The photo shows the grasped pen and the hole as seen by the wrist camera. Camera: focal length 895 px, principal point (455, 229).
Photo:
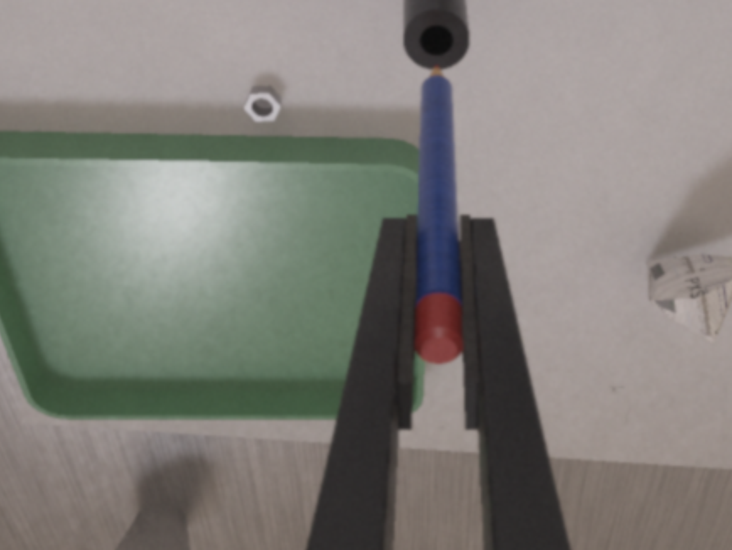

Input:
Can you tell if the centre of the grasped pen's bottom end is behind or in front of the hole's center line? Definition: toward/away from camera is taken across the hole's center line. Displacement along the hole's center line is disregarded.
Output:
behind

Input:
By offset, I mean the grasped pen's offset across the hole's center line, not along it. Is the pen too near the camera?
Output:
No

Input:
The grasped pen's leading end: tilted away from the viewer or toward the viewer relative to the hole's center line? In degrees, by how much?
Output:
away, 5 degrees

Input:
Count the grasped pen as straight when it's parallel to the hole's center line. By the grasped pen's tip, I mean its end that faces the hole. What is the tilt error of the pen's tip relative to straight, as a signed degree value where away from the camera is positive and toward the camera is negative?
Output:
+5°

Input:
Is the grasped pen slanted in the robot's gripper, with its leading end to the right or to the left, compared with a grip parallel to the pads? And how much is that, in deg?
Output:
0 degrees

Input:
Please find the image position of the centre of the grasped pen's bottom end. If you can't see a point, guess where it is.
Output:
(436, 66)

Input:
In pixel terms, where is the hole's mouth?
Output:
(436, 40)

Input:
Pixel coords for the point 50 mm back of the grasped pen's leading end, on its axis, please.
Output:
(437, 173)

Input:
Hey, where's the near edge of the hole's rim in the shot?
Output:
(435, 24)

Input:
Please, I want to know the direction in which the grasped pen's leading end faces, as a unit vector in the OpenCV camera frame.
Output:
[-0.02, -0.57, 0.82]

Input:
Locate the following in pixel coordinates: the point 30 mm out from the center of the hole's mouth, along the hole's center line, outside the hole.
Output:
(439, 104)

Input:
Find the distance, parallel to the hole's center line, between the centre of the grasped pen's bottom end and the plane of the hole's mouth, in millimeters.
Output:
8.2 mm

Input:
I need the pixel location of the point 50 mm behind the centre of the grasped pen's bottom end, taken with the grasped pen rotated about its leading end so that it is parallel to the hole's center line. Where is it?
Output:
(441, 191)

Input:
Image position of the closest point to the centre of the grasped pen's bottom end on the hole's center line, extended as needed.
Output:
(437, 56)

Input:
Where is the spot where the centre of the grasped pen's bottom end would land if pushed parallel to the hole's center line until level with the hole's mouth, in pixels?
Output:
(435, 50)

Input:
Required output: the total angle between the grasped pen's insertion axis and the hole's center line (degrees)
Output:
5 degrees
